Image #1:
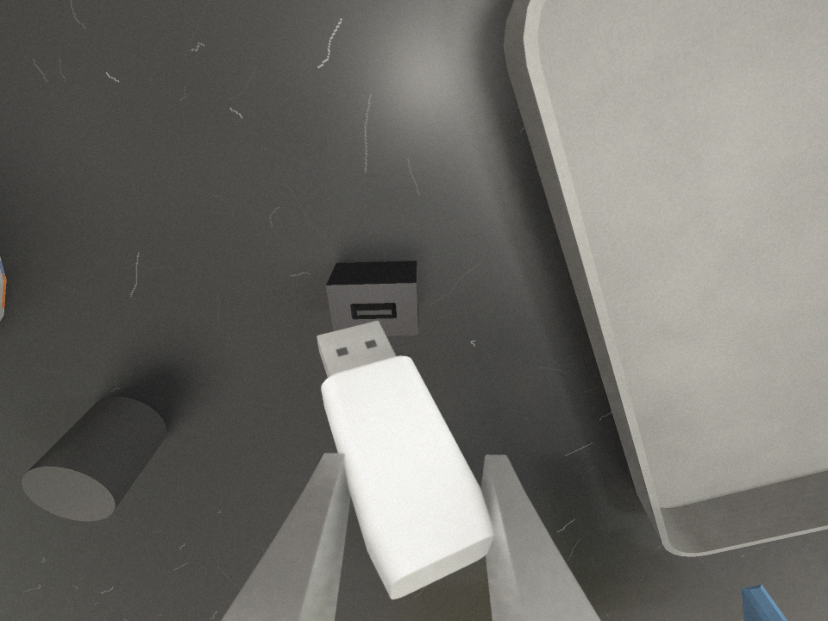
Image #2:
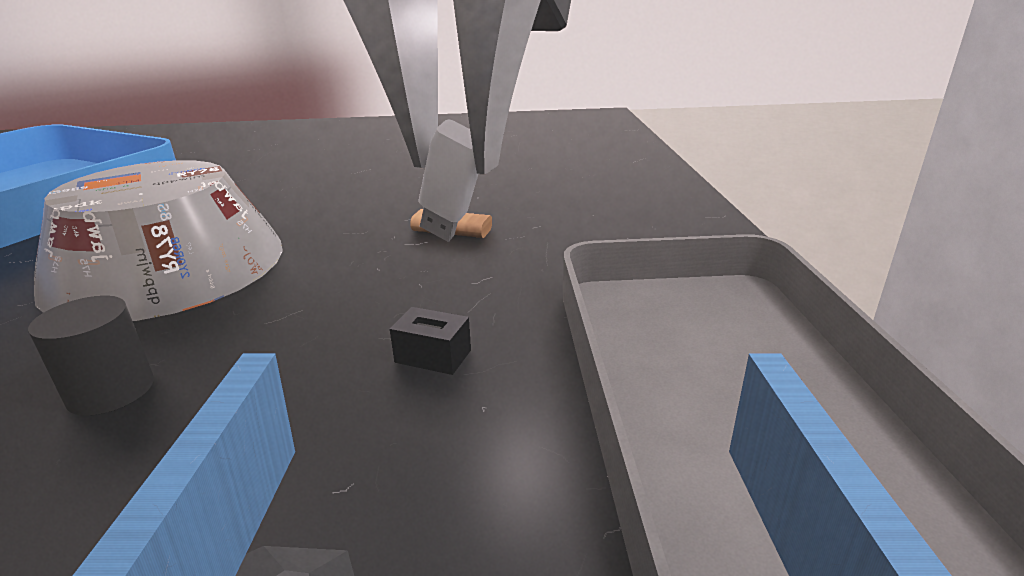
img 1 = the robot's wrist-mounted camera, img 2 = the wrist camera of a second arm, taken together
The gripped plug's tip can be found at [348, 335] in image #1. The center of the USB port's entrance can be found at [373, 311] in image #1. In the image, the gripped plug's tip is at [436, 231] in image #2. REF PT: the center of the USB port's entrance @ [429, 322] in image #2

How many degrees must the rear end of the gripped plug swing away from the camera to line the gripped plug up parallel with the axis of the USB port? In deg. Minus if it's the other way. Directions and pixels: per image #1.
-6

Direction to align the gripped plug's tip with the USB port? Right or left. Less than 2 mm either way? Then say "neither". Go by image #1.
Right

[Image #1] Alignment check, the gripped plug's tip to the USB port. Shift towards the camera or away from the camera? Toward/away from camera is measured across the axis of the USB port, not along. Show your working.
Image #1: leading end at [348, 335], USB port at [373, 311]
Image #2: leading end at [436, 231], USB port at [429, 322]
Let g be the gap along the axis, d the offset away from image #1's camera, and s the offset to the right in image #1
s ≈ -4.2 mm
In image #1 it looks 5.5 mm out along the axis: 0.51 g + 0.86 d + 0.03 s = 5.5
In image #2 it looks 32.1 mm out along the axis: 0.85 g - 0.35 d - 0.38 s = 32.1
Solving: g = 31.0 mm, d = -11.8 mm
Answer: Away

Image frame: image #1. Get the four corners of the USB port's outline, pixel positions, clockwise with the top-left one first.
[349, 303], [395, 302], [397, 318], [352, 319]

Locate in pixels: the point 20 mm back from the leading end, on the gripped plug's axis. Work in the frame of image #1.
[383, 419]

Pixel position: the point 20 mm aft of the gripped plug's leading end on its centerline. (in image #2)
[447, 189]

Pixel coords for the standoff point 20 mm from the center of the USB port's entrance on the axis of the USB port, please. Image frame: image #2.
[424, 273]

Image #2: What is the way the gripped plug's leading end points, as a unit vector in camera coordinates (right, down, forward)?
[-0.27, 0.63, 0.73]

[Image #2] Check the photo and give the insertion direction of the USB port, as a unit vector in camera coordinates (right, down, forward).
[0.02, 0.88, 0.48]

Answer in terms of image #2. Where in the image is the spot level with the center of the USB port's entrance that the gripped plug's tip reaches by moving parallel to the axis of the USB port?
[443, 305]

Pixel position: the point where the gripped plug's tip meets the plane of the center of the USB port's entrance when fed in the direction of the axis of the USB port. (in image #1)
[367, 269]
